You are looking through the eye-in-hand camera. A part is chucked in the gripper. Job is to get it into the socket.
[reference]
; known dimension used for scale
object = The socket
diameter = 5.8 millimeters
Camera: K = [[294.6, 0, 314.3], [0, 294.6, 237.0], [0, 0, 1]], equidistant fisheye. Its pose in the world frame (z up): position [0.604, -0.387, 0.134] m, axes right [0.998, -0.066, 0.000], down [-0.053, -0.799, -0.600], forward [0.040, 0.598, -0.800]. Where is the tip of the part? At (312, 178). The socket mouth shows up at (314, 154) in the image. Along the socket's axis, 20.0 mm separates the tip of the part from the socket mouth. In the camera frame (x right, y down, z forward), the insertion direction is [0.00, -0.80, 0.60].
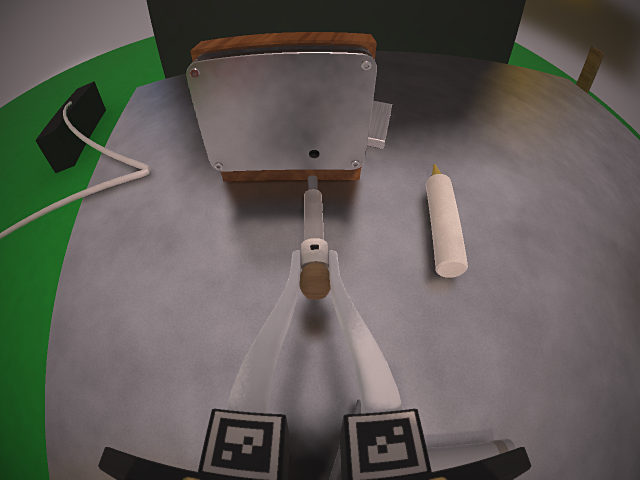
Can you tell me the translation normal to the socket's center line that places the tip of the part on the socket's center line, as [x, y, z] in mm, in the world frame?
[0.9, -0.1, 0.8]
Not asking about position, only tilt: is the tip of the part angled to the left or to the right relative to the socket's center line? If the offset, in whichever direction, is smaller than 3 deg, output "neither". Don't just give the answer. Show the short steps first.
Tip at (312, 178)
50 mm back along its center line: (315, 268)
If it were straight, that would be at (311, 262)
The difference has a component of 3.3 px to the right
At about 2.45 px/mm, that's 3.3 / 2.45 = 1.3 mm
Its back end leans asin(1.3 / 50) = 1° that way, so its tip points to the left
Answer: neither
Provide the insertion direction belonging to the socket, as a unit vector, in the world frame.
[0.07, 1.00, 0.00]
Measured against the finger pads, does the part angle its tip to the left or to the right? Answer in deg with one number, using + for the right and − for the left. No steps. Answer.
-1
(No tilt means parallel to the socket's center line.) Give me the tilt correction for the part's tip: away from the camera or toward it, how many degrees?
Away from the camera, 5°
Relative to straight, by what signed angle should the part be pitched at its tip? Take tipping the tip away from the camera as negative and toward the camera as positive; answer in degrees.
-5°
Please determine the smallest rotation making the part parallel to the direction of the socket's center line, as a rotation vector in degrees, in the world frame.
[-5, 0, -1]
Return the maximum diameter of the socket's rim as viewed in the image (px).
10 px
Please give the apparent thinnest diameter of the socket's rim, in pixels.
8 px
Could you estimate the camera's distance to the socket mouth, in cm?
16.6 cm
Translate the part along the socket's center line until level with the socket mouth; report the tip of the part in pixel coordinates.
(312, 155)
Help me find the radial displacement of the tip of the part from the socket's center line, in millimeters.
1.2 mm
